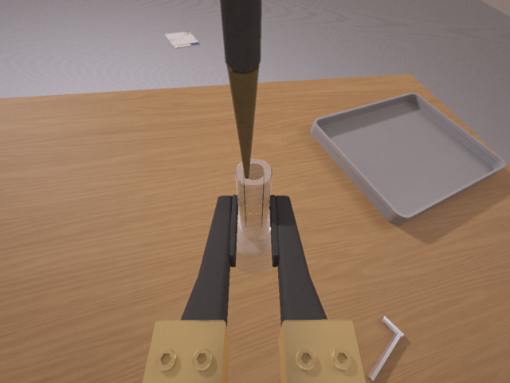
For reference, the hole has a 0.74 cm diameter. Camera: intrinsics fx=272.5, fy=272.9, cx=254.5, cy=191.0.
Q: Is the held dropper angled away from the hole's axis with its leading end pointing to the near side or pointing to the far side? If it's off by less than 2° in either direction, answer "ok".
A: ok
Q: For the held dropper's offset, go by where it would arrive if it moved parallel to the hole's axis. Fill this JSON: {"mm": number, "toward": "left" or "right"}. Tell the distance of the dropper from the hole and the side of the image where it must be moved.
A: {"mm": 2, "toward": "right"}
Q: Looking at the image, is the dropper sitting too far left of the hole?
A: Yes
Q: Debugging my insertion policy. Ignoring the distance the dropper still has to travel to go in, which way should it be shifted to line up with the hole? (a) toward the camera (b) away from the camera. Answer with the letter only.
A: b
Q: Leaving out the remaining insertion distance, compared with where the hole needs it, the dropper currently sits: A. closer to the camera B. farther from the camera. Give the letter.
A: A
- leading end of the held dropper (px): x=246, y=177
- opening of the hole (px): x=253, y=171
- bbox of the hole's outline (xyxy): [242, 163, 264, 179]
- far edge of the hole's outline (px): x=253, y=163
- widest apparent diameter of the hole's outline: 22 px
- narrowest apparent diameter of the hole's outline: 16 px
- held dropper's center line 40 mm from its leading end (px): x=242, y=37
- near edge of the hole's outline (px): x=254, y=179
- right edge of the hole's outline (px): x=264, y=171
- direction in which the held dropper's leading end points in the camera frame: [0.00, 0.60, 0.80]
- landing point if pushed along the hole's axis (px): x=247, y=189
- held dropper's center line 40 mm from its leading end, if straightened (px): x=242, y=37
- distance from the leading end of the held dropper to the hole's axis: 8 mm
